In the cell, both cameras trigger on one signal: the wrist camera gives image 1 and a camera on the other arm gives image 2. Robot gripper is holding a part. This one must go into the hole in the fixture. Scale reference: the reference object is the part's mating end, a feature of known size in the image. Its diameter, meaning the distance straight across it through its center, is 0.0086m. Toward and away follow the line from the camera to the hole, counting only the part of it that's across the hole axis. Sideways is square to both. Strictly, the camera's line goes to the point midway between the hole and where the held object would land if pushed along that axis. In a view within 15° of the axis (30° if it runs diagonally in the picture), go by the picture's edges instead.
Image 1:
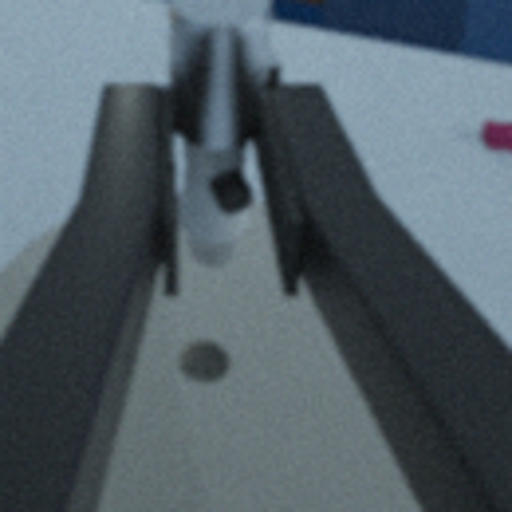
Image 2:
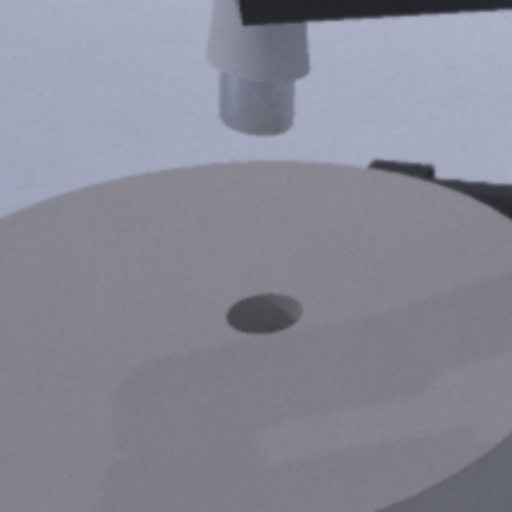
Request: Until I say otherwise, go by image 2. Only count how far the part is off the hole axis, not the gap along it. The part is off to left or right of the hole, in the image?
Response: Right
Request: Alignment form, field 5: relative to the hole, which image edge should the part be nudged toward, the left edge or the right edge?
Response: Left edge
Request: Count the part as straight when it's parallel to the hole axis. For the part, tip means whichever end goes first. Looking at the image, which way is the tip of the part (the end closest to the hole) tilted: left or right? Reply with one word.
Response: left
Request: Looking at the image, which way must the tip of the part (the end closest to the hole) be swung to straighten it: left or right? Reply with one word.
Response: right
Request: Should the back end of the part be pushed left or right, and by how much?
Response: Left, 11°
